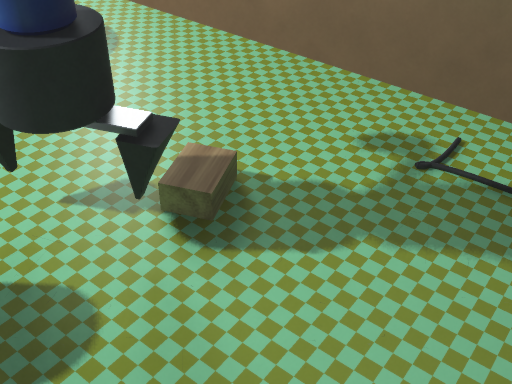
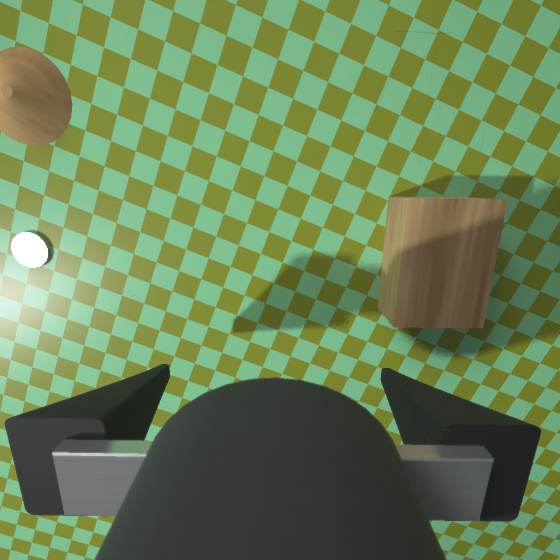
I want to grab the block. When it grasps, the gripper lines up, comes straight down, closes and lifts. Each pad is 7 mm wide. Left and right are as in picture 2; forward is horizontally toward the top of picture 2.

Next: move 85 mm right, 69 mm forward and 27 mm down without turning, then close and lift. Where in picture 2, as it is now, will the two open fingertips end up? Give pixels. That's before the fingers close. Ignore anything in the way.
[344, 219] and [545, 223]

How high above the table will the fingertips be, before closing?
2 mm

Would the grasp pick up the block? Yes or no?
Yes

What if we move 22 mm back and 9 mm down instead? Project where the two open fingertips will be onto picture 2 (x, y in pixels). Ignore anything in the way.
[179, 399] and [372, 402]

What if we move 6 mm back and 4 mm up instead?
[168, 386] and [382, 389]
